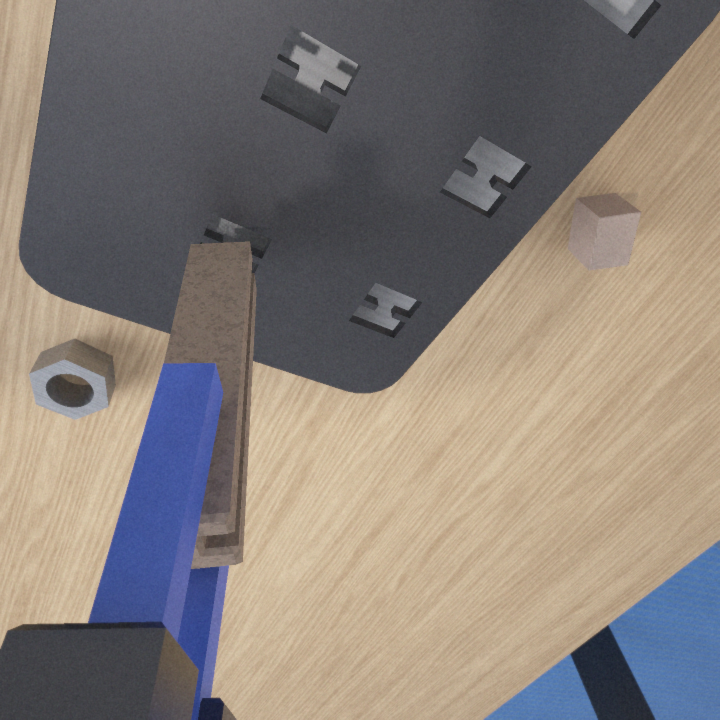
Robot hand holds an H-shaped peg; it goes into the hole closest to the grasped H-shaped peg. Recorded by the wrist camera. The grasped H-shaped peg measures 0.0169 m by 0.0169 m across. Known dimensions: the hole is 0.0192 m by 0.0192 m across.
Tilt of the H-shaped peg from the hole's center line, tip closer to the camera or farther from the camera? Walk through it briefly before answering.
If it were straight, the H-shaped peg would be seen about 37° from end-on
It's seen about 33° from end-on
Its rear end leans 37 - 33 = 4° closer to the camera, so its tip points farther from the camera
Answer: farther
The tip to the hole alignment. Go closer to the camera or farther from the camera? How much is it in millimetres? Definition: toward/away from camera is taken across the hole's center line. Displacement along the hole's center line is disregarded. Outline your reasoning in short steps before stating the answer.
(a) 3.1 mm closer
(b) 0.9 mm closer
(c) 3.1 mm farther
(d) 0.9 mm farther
Tip at (225, 265), hole at (231, 250)
Gap along the axis ≈ 9.9 mm
Pushed straight in, it lands at (228, 247)
Its miss has a component of 2.4 px closer to the camera
Scale that way ≈ 2.62 px/mm
Offset = 2.4 / 2.62 = 0.9 mm
Answer: d
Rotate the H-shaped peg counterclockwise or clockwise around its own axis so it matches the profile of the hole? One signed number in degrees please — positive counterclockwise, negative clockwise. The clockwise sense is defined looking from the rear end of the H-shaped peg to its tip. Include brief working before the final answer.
Across its tip, its midline runs from (200, 267) to (250, 264)
Matched to the hole, that would run from (200, 256) to (248, 274)
So it's rolled about 28° counterclockwise
Answer: -28
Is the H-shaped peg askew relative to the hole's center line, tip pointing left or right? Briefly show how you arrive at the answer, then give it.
Tip at (225, 265)
30 mm back along its center line: (217, 327)
If it were straight, that would be at (212, 333)
The difference has a component of 3.8 px right
At about 3.94 px/mm, that's 3.8 / 3.94 = 1.0 mm
Its rear end leans asin(1.0 / 30) = 2° that way, so its tip points left
Answer: left
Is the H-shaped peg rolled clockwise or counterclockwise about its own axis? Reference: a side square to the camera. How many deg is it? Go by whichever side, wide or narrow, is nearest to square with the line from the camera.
counterclockwise, 15°
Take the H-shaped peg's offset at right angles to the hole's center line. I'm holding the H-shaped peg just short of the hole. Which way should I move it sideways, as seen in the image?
Right.
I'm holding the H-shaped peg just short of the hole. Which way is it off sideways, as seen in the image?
Left.
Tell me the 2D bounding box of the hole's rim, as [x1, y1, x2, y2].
[194, 214, 269, 282]
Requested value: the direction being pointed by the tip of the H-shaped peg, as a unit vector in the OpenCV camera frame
[-0.11, -0.67, 0.74]
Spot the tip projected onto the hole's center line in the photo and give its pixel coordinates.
(228, 269)
